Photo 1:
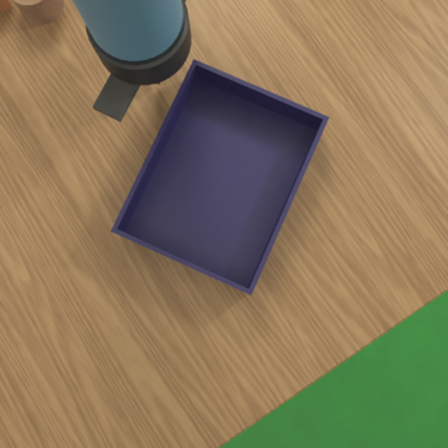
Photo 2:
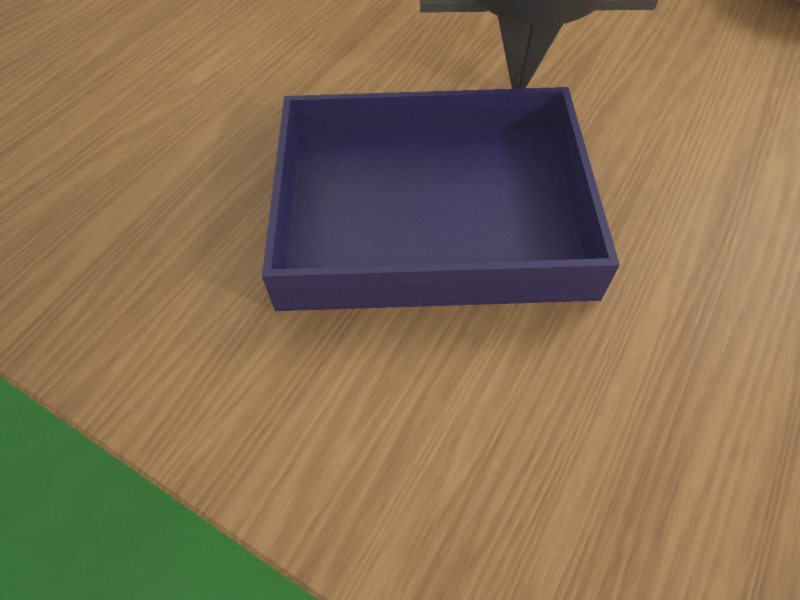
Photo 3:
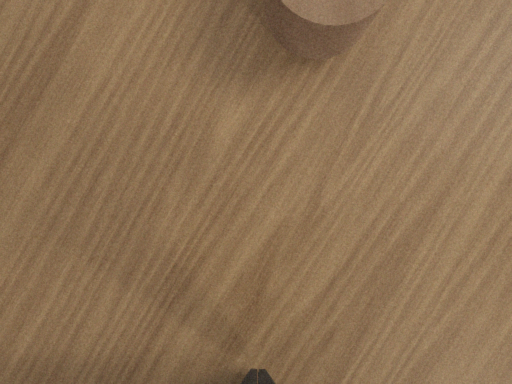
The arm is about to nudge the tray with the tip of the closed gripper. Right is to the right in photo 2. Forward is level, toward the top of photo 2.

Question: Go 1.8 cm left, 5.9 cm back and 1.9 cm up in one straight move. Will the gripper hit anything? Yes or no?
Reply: Yes
